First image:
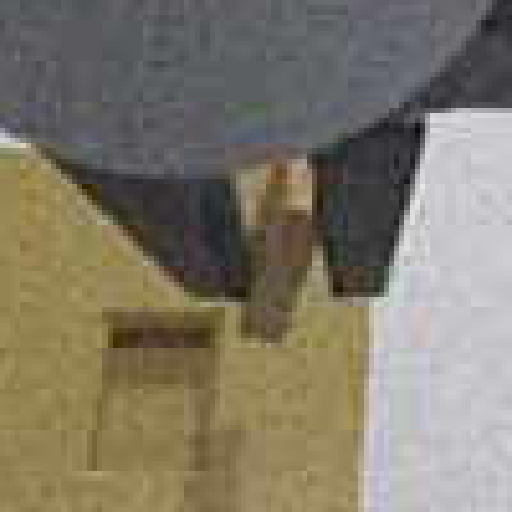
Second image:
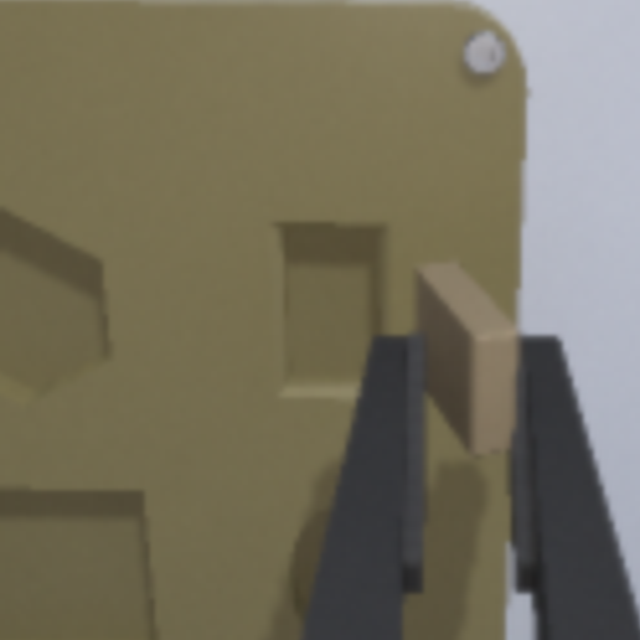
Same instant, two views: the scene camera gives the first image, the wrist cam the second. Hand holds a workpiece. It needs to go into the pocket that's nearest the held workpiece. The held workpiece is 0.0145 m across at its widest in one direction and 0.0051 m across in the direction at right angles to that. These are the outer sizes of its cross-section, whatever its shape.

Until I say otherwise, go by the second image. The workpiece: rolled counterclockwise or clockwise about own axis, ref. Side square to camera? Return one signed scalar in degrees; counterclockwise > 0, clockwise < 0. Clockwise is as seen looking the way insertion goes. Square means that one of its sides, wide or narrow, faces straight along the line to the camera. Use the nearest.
-34.8

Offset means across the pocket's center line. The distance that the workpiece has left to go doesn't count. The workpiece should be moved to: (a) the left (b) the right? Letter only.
a

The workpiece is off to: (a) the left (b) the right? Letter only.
b

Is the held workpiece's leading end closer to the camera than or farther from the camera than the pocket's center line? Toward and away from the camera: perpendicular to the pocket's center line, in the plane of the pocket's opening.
Closer

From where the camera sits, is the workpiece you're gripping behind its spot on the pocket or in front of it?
In front
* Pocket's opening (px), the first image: [151, 388]
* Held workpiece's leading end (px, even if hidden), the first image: [262, 294]
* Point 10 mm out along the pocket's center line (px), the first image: [144, 328]
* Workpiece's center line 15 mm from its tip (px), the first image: [294, 208]
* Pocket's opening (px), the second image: [332, 313]
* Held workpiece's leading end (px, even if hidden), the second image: [433, 318]
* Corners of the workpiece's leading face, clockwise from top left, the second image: [417, 267], [450, 264], [449, 366], [417, 370]
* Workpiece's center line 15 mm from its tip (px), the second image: [474, 369]
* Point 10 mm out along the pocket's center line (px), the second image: [325, 343]
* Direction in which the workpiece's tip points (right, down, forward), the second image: [-0.30, -0.40, 0.87]
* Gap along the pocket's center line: 11.2 mm
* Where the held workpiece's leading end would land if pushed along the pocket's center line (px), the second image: [434, 285]
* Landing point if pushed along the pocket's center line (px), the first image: [268, 361]
